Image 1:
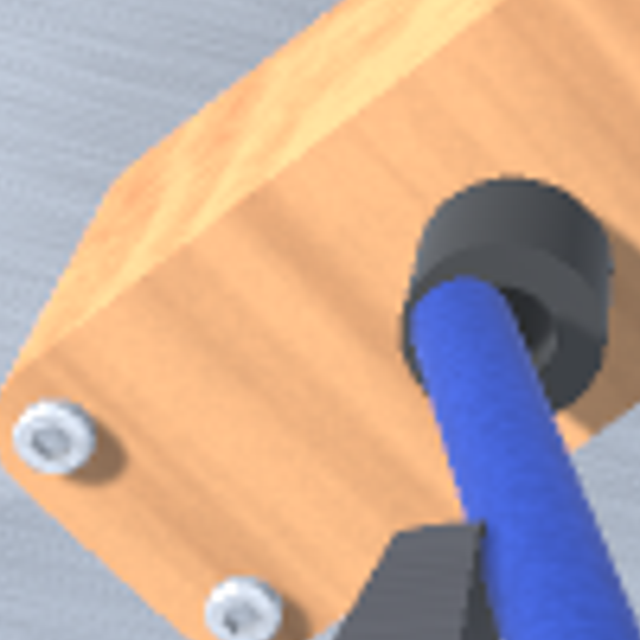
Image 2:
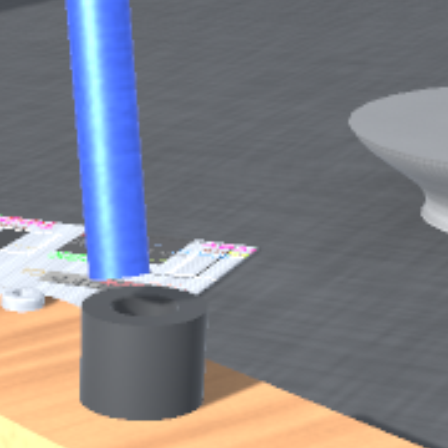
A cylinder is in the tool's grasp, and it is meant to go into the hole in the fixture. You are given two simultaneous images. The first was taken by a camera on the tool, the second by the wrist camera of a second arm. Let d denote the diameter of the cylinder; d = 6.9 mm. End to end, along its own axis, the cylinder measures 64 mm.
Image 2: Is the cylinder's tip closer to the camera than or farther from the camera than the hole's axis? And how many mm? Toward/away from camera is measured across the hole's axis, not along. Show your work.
Image 2: tip at (119, 275), hole at (144, 305)
Image 1: tip at (462, 326), hole at (503, 336)
Let g be the gap along the axis, d the offset away from image 2's camera, and s the offset to the right in image 2
s ≈ -3.0 mm
In image 2 it looks 3.4 mm out along the axis: 0.95 g + 0.32 d = 3.4
In image 1 it looks -2.9 mm across the axis (right is positive): 0.99 d + 0.16 s = -2.9
Solving: g = 4.4 mm, d = -2.4 mm
So: 2.4 mm closer

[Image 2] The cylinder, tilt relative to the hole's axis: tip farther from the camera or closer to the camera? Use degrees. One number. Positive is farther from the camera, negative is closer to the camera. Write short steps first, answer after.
If it were straight, the cylinder would be seen about 72° from end-on
It's seen about 84° from end-on
Its rear end leans 84 - 72 = 12° farther from the camera, so its tip points closer to the camera
So: -12

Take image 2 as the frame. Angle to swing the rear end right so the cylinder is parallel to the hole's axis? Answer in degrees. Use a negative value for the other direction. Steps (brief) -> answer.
Tip at (119, 275)
20 mm back along its center line: (105, 95)
If it were straight, that would be at (125, 98)
The difference has a component of 20.5 px left
At about 9.19 px/mm, that's 20.5 / 9.19 = 2.2 mm
Its rear end leans asin(2.2 / 20) = 6° that way, so its tip points right
So: 6
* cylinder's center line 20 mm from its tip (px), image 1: (501, 438)
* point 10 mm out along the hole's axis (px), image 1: (492, 404)
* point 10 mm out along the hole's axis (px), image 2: (147, 221)
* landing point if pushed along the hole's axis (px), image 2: (118, 311)
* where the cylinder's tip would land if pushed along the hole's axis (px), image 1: (467, 298)
